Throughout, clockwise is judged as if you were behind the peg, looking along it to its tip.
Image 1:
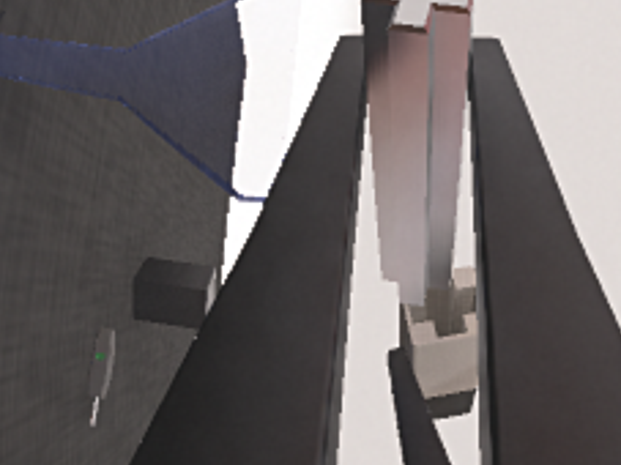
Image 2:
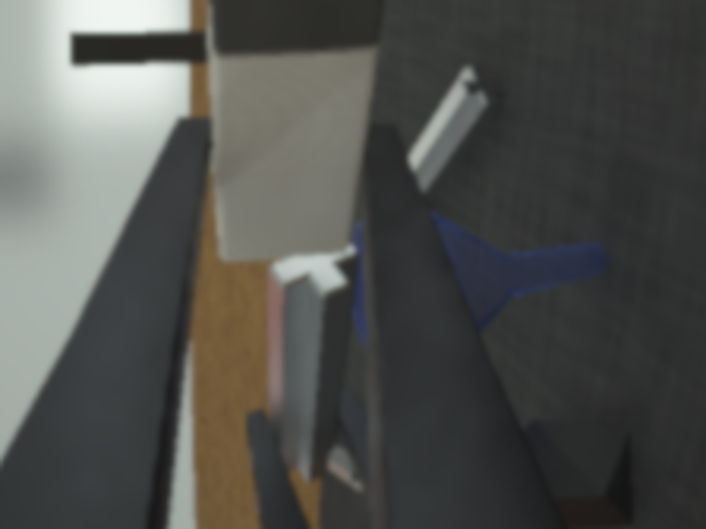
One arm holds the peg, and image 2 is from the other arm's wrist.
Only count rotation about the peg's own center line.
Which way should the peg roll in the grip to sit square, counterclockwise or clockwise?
Counterclockwise

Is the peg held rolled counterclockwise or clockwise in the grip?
Clockwise
